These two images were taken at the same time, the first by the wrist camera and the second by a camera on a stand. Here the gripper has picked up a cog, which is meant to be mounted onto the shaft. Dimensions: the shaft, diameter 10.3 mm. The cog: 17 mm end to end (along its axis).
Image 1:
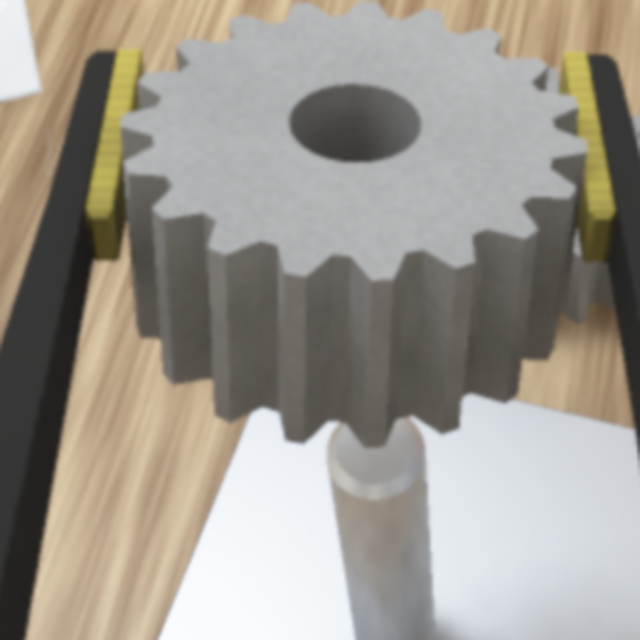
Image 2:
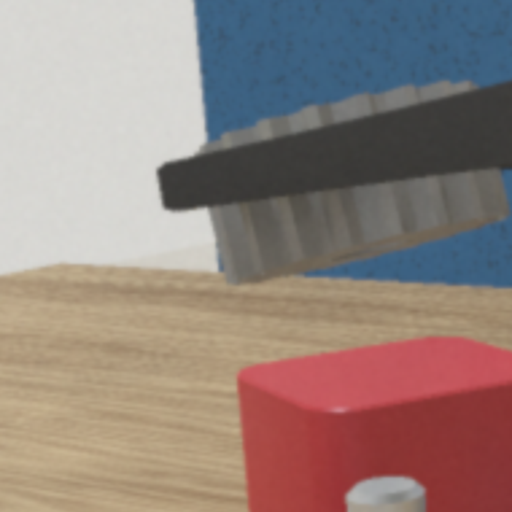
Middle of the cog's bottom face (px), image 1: (350, 281)
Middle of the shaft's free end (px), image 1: (375, 447)
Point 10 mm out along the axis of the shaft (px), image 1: (370, 397)
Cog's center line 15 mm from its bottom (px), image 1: (354, 142)
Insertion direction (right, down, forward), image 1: [0.04, 0.68, 0.73]
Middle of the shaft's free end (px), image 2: (385, 485)
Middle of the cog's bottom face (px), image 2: (370, 250)
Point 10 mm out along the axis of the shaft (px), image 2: (379, 411)
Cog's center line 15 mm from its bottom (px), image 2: (341, 136)
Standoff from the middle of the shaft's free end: 31.4 mm
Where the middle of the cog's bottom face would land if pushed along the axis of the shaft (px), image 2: (388, 487)
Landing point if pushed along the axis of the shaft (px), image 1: (369, 454)

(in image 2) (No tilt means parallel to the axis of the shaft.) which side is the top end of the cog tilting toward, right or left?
left

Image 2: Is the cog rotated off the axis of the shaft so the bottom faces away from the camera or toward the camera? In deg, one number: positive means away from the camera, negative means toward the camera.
-11

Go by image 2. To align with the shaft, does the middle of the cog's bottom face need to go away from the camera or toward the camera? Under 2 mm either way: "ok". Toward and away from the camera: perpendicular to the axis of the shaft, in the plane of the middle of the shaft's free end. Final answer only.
ok

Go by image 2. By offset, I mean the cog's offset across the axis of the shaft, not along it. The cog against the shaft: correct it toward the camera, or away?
away

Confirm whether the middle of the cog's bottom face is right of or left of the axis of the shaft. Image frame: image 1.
Left

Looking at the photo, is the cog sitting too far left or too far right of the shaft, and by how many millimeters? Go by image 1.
Too far left, 0.6 mm

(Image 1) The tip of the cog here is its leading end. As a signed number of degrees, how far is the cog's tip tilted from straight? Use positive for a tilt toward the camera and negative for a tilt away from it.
+13°

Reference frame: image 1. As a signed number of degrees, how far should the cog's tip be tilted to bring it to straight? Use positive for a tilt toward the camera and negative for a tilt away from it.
-13°

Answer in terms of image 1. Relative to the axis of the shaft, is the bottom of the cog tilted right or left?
Left
